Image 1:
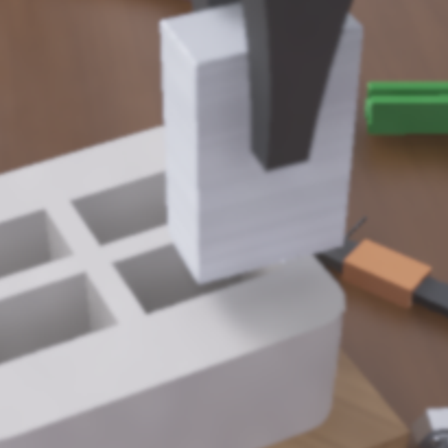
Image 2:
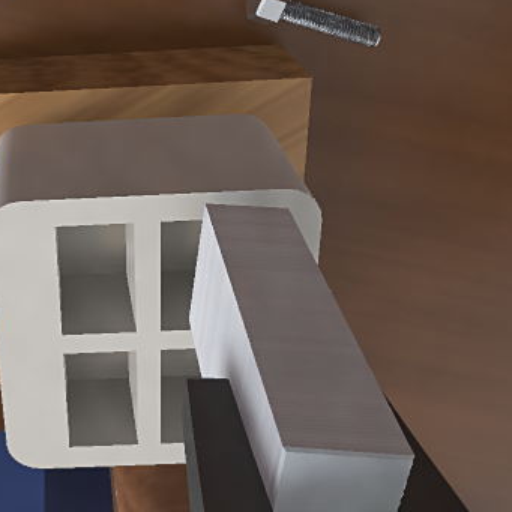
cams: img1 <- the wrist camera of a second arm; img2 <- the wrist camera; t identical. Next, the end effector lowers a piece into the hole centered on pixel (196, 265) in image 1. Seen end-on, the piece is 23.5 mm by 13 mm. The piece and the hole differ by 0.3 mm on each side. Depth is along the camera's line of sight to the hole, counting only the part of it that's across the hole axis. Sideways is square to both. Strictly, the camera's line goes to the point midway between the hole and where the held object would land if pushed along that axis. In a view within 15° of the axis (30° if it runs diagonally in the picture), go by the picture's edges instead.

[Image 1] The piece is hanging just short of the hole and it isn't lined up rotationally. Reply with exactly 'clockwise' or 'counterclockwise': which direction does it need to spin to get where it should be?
counterclockwise
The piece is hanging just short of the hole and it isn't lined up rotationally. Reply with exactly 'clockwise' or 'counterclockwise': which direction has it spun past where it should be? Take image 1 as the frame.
clockwise
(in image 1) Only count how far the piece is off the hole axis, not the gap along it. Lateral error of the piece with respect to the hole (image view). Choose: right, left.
Right
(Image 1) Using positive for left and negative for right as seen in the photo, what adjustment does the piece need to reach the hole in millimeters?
+8.9 mm
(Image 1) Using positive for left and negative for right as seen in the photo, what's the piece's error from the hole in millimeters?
-8.9 mm
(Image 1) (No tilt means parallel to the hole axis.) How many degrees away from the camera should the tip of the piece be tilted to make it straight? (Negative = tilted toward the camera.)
2°
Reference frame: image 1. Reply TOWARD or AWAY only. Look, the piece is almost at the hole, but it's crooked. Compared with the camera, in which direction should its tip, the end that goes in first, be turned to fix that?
AWAY
